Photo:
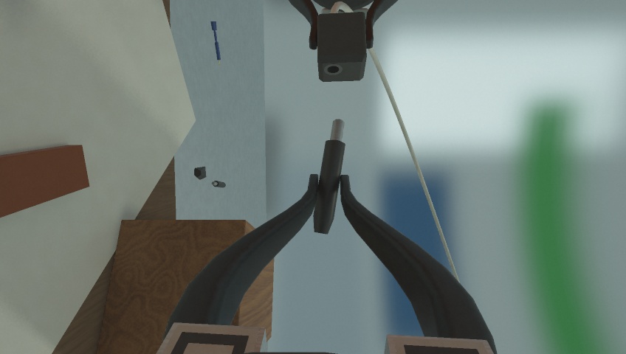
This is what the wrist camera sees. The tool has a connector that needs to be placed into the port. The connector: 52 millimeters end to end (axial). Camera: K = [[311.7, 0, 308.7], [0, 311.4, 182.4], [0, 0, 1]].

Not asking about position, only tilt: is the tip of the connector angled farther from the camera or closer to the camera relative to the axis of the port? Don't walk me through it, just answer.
closer

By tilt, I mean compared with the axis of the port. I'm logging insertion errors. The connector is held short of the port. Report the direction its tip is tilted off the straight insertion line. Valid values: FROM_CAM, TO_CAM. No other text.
TO_CAM

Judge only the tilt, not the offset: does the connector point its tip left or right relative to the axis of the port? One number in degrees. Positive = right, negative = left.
+9.4

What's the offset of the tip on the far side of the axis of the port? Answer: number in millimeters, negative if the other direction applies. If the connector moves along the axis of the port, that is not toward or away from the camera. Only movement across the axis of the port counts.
-0.7

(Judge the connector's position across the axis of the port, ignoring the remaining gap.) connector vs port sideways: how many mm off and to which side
2.5 mm, right

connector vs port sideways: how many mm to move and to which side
2.5 mm, left

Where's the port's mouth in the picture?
[333, 69]

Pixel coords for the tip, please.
[339, 120]

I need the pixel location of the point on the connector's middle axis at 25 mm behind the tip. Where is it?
[330, 172]

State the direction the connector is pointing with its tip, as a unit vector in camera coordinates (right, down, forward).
[0.17, -0.98, 0.14]

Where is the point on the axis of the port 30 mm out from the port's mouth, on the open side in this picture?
[333, 126]

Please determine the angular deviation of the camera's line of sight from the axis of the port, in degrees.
55.9

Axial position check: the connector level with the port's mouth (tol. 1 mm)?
no

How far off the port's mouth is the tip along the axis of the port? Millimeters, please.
27.5 mm

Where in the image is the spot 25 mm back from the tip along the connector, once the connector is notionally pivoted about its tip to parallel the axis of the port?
[339, 172]

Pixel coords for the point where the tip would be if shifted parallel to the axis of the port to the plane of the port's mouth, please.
[338, 68]

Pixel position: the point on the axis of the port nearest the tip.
[333, 121]
